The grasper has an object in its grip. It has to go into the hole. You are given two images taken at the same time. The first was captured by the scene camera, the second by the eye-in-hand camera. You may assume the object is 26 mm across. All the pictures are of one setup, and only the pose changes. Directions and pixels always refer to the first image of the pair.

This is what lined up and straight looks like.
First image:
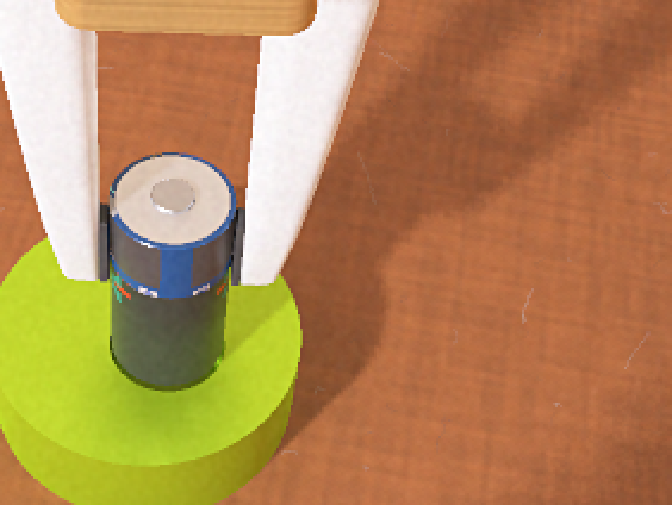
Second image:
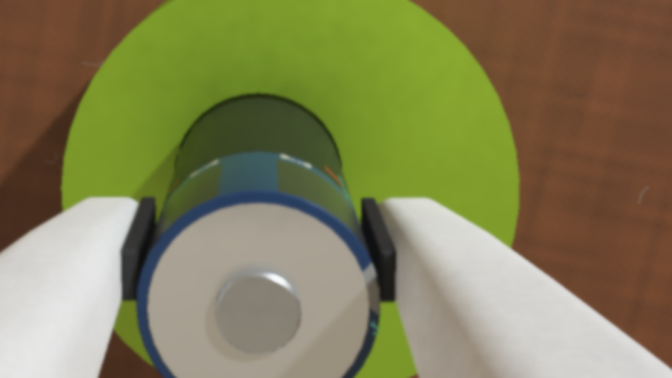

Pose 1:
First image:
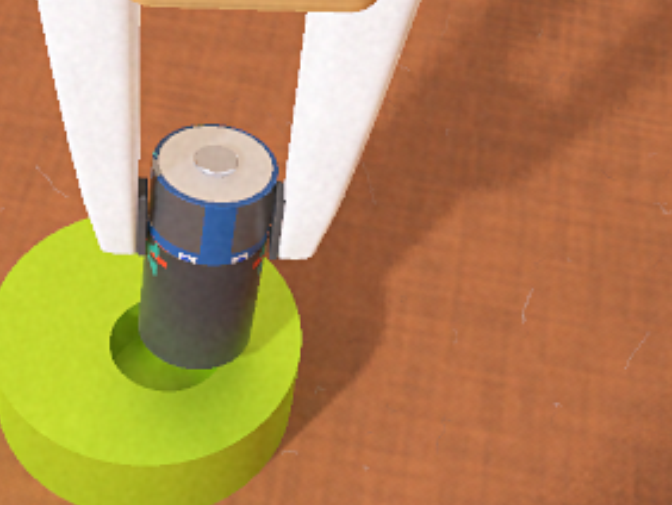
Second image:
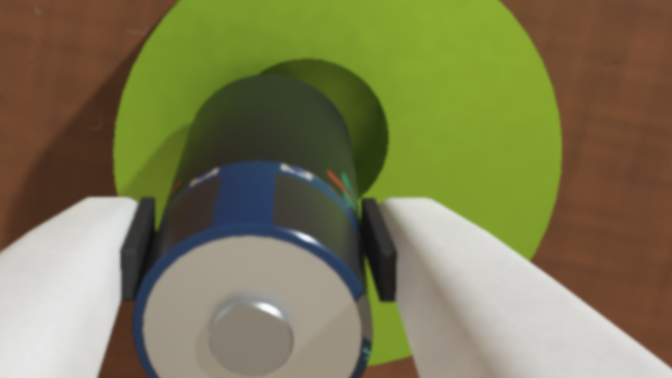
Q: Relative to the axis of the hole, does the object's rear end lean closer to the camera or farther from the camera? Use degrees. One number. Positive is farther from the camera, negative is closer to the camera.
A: +7
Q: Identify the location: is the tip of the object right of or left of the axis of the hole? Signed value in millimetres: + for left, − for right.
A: -6.1
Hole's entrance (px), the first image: [167, 343]
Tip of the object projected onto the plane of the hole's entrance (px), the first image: [193, 342]
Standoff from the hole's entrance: 5.7 mm
